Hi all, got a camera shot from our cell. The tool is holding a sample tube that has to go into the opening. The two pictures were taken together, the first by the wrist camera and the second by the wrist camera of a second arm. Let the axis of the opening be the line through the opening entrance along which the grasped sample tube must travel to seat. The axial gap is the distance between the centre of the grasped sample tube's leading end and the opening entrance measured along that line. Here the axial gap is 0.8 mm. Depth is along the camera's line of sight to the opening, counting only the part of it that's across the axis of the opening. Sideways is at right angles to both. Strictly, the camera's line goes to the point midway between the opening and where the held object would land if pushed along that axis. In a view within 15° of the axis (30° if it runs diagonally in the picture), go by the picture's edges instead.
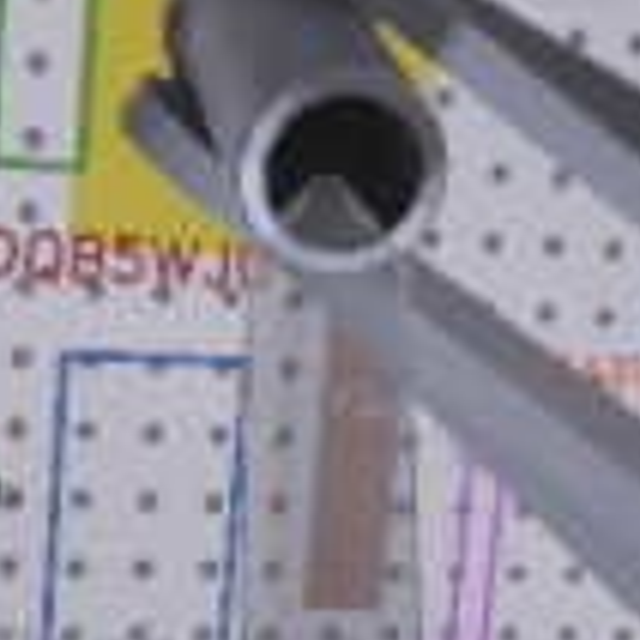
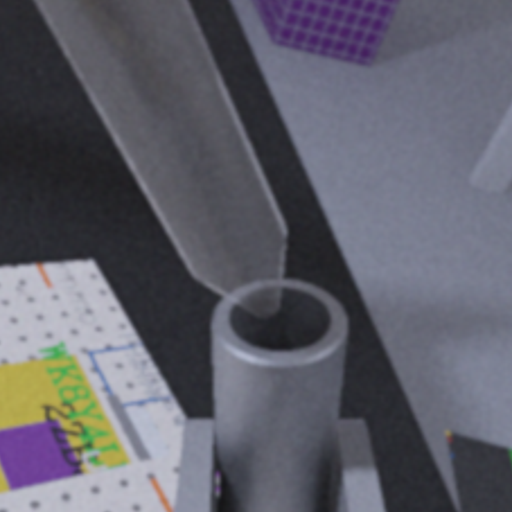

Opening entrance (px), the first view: (343, 175)
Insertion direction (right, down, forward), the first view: [-0.13, -0.50, 0.85]
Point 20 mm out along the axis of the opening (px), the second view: (285, 159)
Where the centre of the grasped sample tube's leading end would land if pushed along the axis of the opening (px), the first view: (324, 185)
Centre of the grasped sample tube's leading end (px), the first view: (326, 189)

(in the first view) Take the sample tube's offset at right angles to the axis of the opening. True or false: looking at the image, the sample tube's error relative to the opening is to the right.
False

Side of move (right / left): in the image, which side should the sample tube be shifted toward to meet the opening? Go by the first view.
Right
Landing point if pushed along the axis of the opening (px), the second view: (267, 314)
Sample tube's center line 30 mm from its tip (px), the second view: (155, 84)
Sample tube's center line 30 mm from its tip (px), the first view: (329, 496)
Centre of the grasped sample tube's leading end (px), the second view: (267, 308)

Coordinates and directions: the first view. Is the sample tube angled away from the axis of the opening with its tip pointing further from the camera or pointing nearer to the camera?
Nearer

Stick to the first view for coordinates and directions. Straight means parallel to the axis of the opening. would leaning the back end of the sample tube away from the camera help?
no

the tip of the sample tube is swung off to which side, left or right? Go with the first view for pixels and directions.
right

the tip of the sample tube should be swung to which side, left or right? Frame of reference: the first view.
left
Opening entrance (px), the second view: (279, 317)
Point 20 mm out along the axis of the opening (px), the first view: (395, 276)
